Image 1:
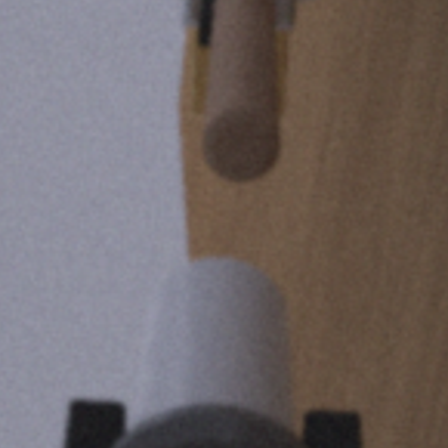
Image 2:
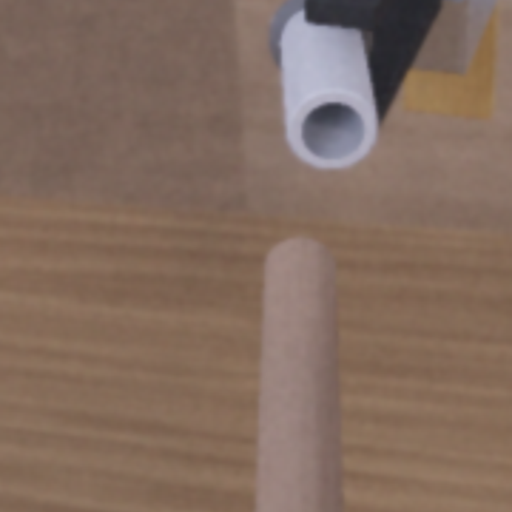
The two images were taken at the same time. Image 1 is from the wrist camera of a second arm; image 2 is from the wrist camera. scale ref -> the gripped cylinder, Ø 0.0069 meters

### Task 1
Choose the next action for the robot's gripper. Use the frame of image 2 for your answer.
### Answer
Swing the gripped cylinder's rear end 3° to the right, pivoting on its tip. Shift the gripped cylinder 4.9 mm to the right and 0.9 mm toward the viewer. Then push it straight in.
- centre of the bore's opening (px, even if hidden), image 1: (218, 320)
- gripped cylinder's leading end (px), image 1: (241, 149)
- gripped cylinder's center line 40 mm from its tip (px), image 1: (245, 19)
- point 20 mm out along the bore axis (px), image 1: (222, 222)
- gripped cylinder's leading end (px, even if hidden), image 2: (300, 263)
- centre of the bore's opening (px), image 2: (333, 131)
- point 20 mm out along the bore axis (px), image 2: (345, 220)
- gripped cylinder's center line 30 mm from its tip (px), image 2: (299, 460)
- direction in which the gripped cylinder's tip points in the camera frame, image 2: [-0.04, -0.50, 0.87]
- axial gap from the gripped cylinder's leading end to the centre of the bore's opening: 25.7 mm
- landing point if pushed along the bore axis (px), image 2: (290, 142)
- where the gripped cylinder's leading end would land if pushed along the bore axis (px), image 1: (239, 261)
